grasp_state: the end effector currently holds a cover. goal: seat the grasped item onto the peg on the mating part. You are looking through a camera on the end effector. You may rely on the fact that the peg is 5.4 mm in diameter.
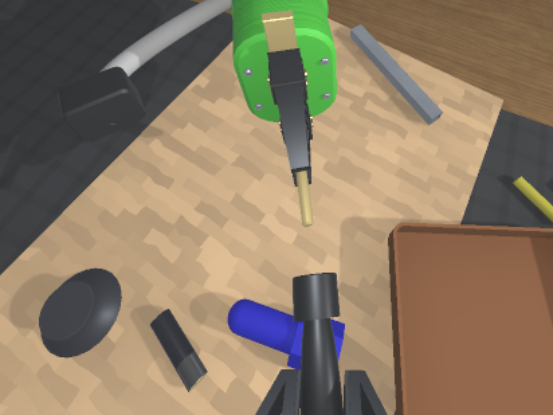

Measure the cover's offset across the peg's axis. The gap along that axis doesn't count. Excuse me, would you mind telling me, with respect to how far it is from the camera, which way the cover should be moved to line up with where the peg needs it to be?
Farther from the camera
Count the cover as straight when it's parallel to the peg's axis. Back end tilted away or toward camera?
away
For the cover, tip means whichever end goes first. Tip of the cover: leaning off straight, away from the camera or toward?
Toward
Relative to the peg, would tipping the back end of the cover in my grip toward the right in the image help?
Yes
